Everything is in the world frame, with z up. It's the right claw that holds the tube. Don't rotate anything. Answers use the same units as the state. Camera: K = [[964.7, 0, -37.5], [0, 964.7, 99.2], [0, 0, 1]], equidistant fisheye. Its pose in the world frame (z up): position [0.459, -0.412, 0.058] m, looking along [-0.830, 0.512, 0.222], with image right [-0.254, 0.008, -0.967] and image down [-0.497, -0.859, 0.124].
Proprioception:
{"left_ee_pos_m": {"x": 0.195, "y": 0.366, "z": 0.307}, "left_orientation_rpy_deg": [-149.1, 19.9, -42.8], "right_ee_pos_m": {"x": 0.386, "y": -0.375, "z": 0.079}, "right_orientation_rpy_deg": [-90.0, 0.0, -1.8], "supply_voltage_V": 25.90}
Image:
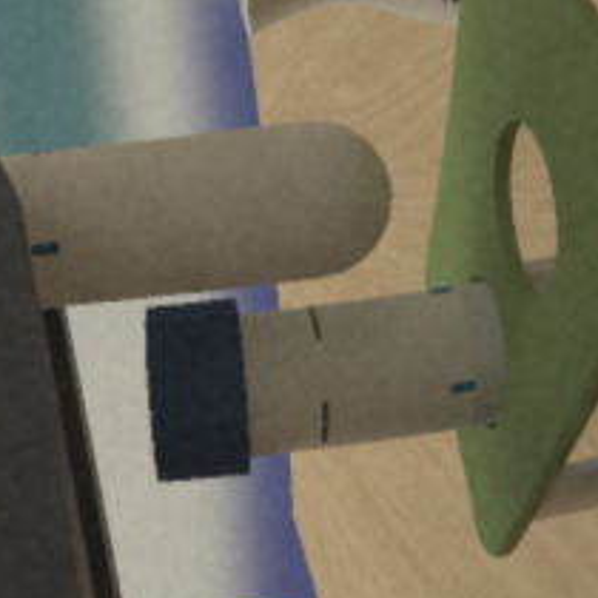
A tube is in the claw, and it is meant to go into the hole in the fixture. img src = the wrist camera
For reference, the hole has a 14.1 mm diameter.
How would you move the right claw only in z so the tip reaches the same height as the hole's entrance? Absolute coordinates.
{"x": 0.386, "y": -0.375, "z": 0.070}
